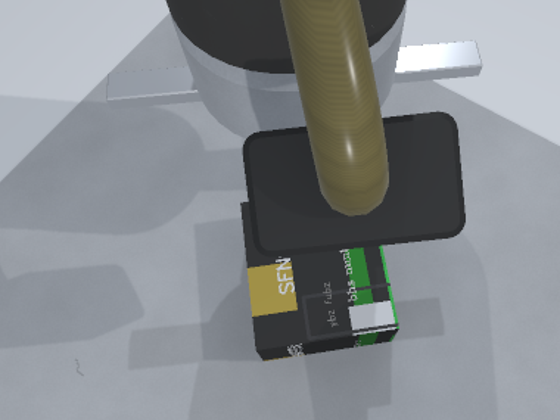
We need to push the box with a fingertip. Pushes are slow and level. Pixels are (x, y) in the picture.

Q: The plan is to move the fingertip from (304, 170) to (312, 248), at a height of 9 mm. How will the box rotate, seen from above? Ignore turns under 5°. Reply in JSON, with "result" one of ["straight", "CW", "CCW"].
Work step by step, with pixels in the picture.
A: In the picture, it goes mostly down.
The center of mass is at (316, 272).
The push's line passes through the center of mass.
Pushing down, through the center of mass, slides it with almost no turn.
Answer: {"result": "straight"}
